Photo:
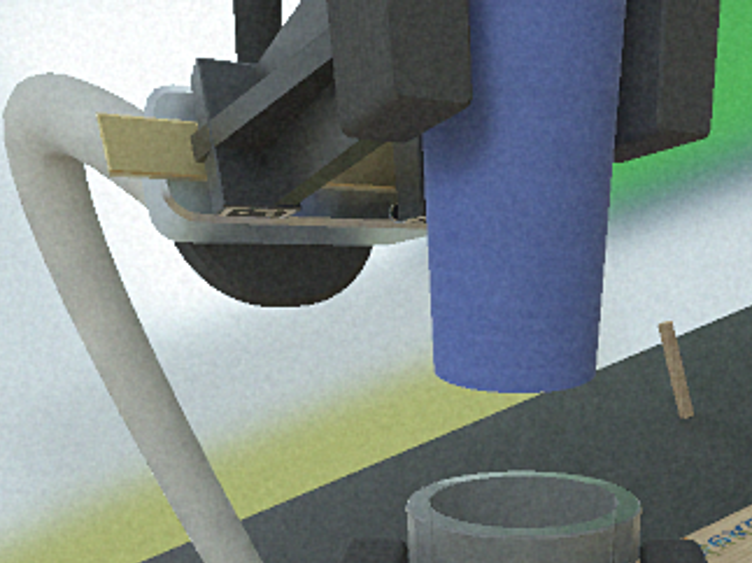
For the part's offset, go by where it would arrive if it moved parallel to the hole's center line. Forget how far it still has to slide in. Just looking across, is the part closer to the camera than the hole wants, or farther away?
farther away

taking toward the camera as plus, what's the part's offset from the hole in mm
-7.1 mm

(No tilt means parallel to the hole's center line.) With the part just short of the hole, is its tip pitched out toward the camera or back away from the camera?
Back away from the camera

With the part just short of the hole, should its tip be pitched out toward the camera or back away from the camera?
Out toward the camera

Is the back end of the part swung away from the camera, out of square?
No

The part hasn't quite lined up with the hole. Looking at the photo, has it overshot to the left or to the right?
It has overshot to the left.
